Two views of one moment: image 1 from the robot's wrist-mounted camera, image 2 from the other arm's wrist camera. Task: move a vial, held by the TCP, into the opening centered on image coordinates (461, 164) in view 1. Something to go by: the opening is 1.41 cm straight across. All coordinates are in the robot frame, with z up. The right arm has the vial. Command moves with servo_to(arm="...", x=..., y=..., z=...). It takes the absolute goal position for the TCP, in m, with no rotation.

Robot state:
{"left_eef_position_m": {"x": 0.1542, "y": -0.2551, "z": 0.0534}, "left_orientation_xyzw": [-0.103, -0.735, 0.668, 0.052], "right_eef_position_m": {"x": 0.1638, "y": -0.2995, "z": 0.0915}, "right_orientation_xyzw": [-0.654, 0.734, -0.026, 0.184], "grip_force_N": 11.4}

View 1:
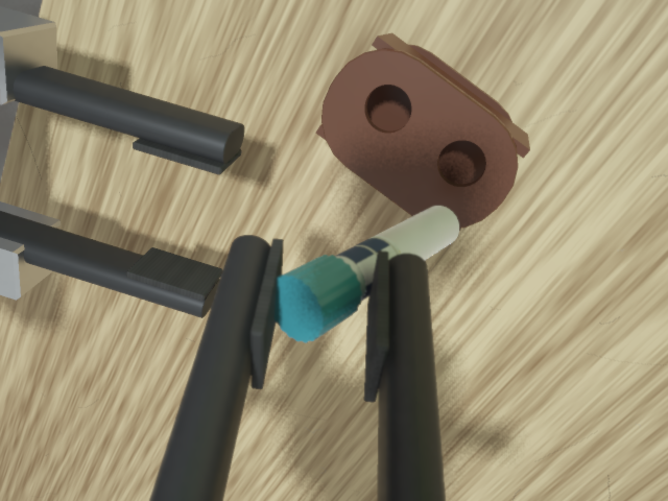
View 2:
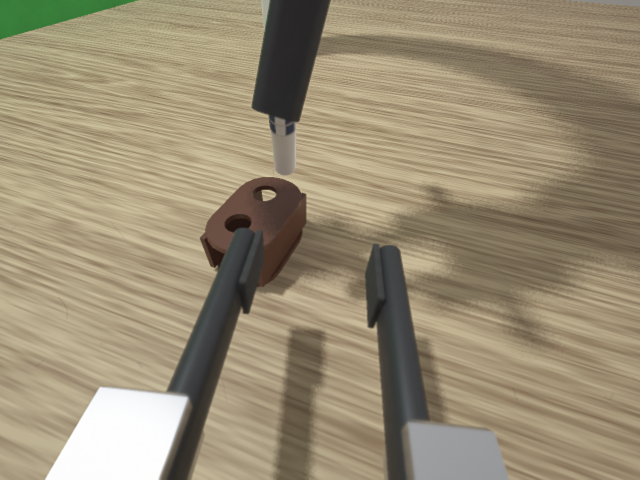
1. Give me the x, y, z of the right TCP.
{"x": 0.1638, "y": -0.2995, "z": 0.0915}
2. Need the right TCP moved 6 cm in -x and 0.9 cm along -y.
servo_to(arm="right", x=0.1038, y=-0.3085, z=0.0915)
